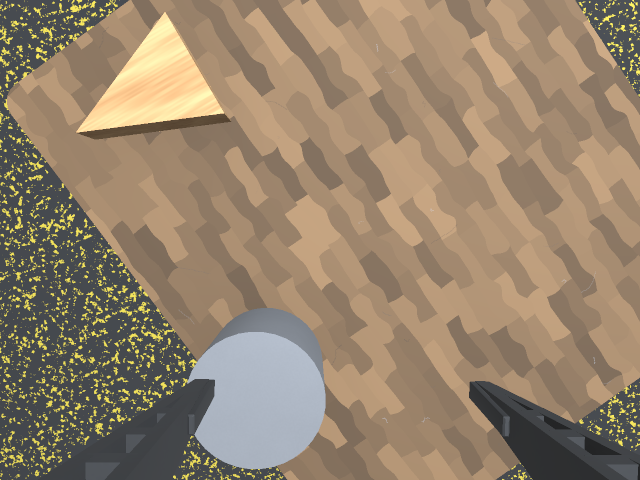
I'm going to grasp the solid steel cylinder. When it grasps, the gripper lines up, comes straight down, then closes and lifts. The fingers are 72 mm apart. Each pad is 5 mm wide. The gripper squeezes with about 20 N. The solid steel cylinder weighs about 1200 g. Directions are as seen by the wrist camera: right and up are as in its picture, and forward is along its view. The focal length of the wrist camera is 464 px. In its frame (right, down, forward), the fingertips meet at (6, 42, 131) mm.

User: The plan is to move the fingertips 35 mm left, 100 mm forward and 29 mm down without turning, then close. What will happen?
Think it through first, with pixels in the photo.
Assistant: Open fingertips: (191, 381) and (335, 382)
Their height above the table: 27 mm
Way in: clear.
The fingers overlap it by 26 mm from their tips.
Width at the pads: 61 mm
Once gripped, the pads press on it head-on.
Weight: about 1200 g
Center of mass: (261, 380), 2 mm horizontally from the middle of where it's gripped
The pads can hold that.
Answer: It's held firmly, and lifts cleanly.
